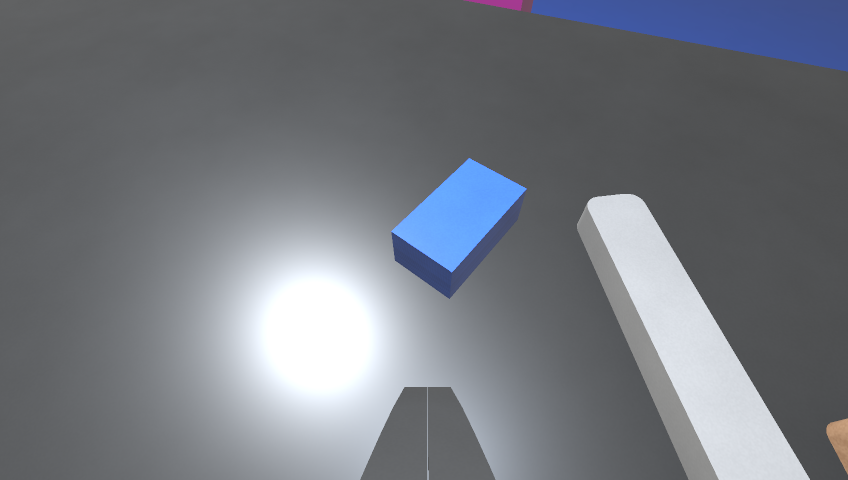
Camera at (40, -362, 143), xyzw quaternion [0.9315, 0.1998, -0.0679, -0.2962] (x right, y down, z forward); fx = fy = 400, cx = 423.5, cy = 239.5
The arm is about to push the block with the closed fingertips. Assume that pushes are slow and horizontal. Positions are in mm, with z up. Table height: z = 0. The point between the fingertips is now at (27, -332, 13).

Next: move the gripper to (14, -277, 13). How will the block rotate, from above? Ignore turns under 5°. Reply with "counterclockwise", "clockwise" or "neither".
neither

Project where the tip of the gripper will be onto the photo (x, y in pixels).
(455, 248)

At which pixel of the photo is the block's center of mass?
(459, 225)

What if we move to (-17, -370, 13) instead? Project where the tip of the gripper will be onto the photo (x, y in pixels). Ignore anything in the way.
(238, 452)
